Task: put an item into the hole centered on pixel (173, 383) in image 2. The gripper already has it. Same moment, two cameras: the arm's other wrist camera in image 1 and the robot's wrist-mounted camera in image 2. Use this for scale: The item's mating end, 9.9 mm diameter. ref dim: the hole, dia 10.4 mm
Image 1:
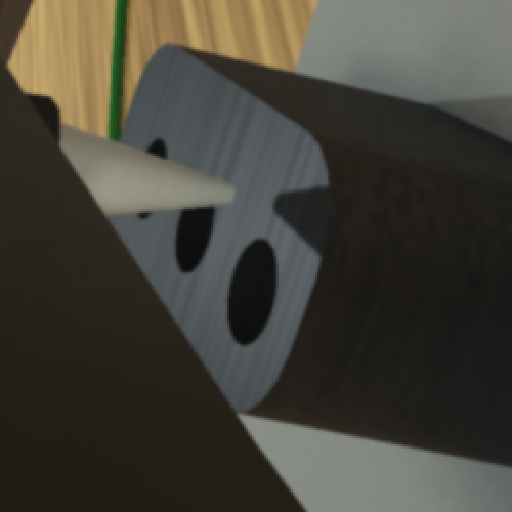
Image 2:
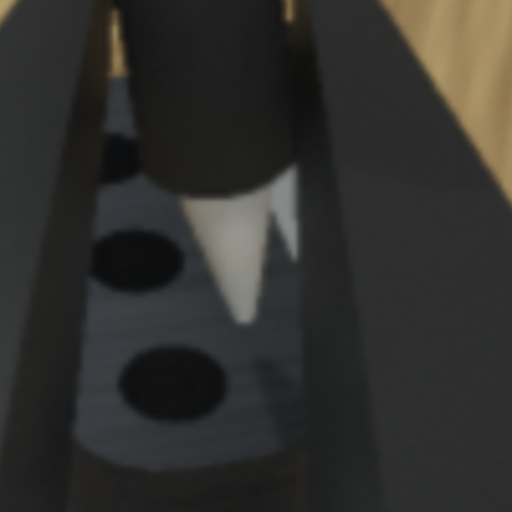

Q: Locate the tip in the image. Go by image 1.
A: [231, 194]

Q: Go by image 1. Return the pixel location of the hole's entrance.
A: [251, 291]

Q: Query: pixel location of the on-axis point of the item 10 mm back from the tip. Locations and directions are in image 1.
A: [128, 180]

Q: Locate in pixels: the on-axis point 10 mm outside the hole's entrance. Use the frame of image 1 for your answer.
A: [152, 270]

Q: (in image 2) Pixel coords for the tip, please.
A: [244, 317]

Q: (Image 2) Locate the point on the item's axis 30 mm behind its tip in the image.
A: [204, 39]

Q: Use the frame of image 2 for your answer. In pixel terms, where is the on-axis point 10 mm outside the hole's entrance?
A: [174, 306]

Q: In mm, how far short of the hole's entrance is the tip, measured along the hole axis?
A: 3.1 mm

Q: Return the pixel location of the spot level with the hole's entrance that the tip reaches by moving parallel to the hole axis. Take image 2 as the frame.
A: [242, 340]

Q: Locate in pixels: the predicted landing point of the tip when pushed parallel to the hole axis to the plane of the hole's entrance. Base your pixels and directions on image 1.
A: [261, 200]

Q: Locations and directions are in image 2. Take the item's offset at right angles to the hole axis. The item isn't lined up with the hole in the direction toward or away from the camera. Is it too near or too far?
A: Too far

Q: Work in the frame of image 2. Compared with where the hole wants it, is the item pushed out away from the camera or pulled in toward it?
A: Pushed out

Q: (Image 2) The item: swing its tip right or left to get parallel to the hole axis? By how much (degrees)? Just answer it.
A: Left, 8.9°

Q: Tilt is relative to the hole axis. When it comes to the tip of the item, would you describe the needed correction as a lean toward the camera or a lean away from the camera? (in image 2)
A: Away

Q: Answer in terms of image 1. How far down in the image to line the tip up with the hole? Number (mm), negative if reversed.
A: 8.8

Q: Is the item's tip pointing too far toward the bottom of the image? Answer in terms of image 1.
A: No

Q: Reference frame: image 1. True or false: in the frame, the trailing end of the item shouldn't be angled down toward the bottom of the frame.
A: True
